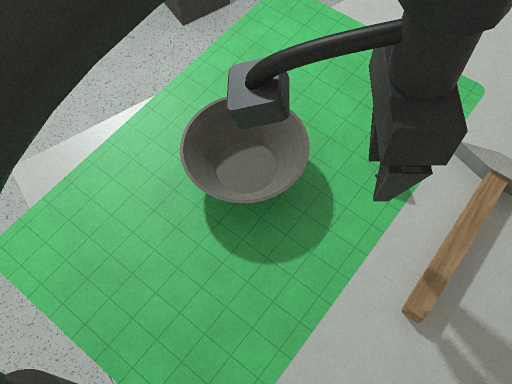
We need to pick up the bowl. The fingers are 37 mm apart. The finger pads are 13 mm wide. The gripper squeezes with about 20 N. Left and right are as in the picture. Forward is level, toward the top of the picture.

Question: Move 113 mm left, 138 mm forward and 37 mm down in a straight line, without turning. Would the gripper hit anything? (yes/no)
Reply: no
